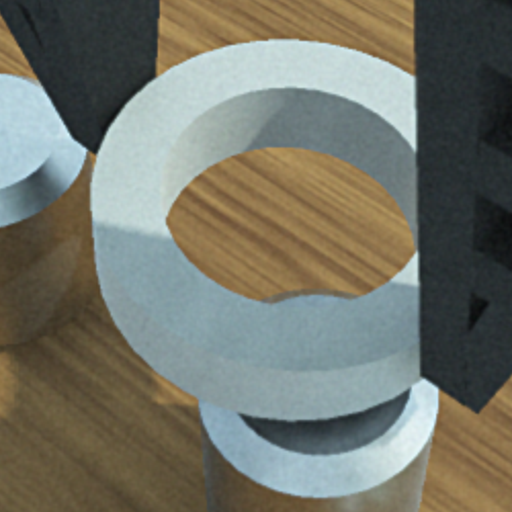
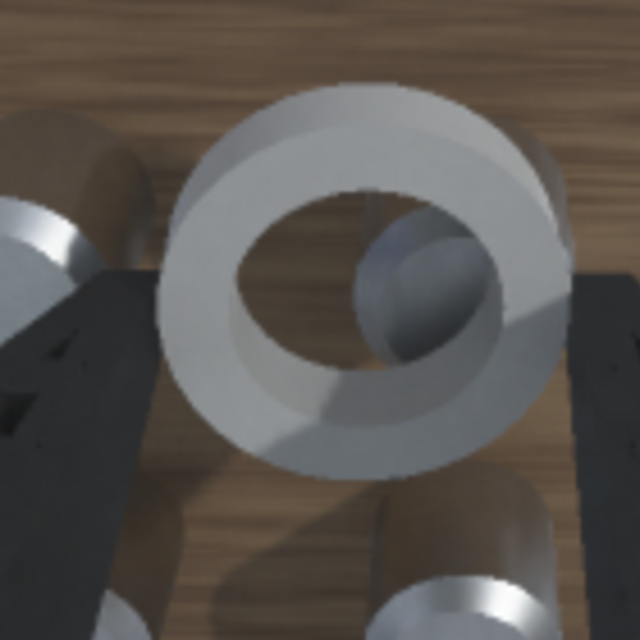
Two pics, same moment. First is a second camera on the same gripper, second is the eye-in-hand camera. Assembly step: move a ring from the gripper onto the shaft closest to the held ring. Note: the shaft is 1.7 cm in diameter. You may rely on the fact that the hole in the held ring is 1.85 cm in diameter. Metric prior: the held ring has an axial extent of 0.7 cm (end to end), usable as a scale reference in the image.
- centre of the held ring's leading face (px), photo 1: [288, 248]
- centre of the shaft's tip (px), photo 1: [318, 371]
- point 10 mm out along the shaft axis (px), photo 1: [323, 287]
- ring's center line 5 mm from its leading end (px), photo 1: [293, 208]
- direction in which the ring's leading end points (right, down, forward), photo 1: [-0.06, 0.59, 0.80]
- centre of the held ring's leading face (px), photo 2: [364, 262]
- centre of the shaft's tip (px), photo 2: [466, 314]
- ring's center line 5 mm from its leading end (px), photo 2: [366, 298]
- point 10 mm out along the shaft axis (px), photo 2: [467, 389]
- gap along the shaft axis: 2.3 mm
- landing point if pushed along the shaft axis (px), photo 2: [365, 246]
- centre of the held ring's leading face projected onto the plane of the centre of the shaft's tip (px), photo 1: [288, 266]
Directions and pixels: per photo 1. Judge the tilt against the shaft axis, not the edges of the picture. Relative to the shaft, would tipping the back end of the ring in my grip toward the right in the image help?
No
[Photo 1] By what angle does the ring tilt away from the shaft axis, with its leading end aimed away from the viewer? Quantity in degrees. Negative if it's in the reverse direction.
3
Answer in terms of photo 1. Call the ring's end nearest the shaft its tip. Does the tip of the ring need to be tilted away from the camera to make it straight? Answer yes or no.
no
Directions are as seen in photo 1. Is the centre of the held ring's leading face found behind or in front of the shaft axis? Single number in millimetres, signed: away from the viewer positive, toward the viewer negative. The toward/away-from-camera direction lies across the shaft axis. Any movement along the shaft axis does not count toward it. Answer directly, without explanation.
8.9
